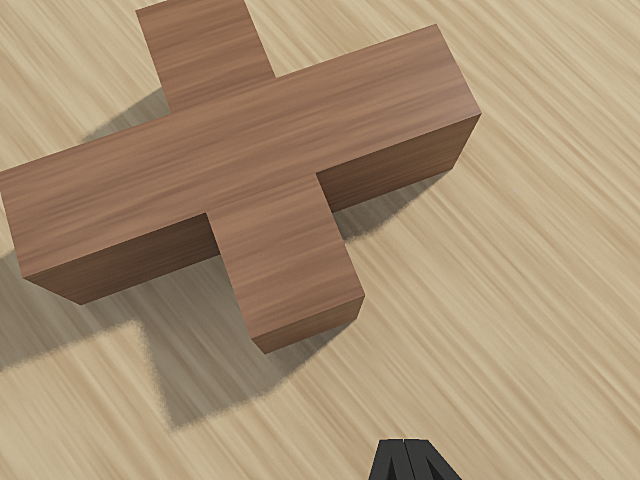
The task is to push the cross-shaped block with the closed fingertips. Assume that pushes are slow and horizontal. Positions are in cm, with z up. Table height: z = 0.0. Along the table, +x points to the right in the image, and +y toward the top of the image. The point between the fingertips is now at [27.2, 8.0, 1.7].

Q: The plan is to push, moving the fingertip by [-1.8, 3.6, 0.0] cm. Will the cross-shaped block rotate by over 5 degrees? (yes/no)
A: no
